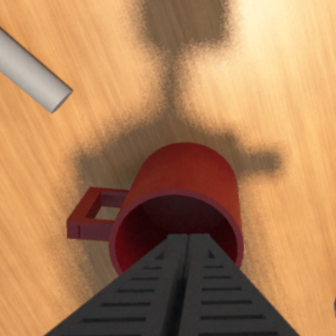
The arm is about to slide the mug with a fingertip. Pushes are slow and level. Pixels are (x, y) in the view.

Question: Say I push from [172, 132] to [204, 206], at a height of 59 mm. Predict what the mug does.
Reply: It slides, and turns clockwise by about 25° (seen from above).
